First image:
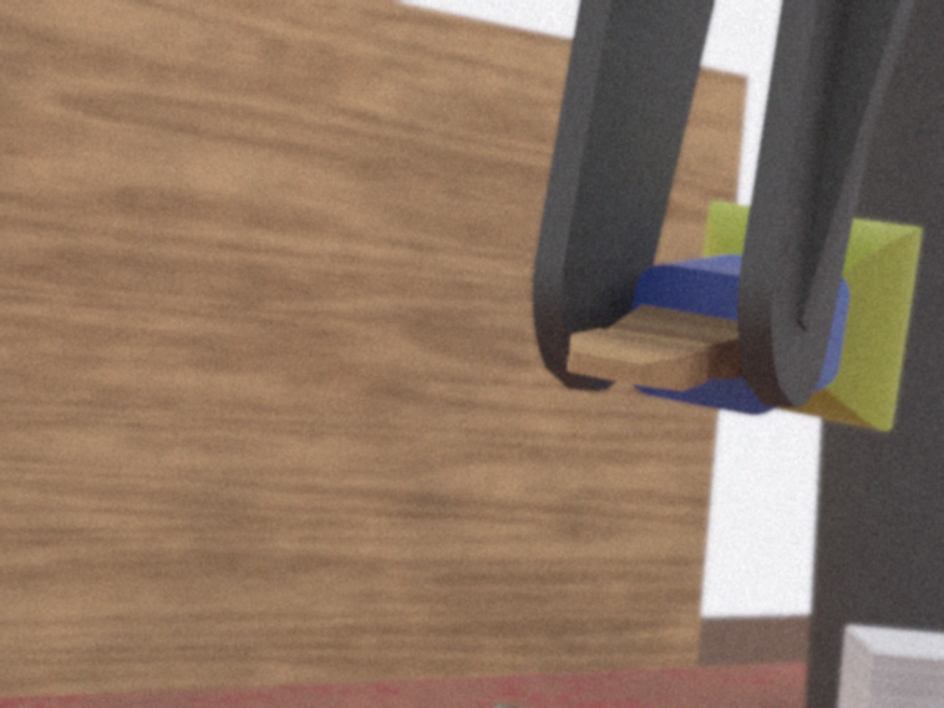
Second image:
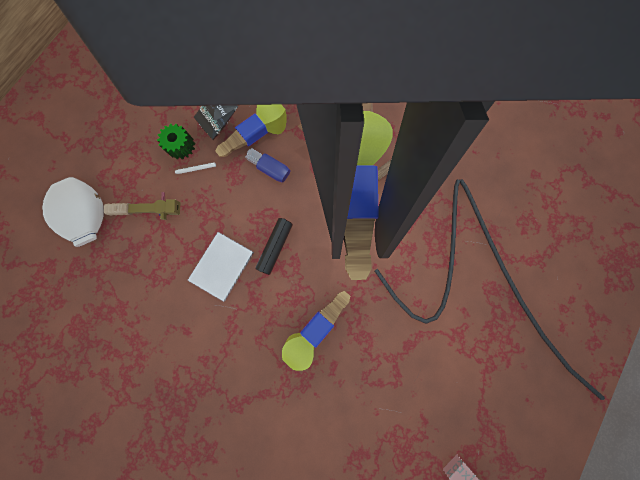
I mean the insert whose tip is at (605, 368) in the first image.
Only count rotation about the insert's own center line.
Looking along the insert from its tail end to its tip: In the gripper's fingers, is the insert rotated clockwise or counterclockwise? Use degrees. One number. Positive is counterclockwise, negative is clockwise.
6

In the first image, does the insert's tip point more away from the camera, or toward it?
Toward

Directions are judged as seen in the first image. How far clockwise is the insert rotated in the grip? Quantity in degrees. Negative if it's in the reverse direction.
6
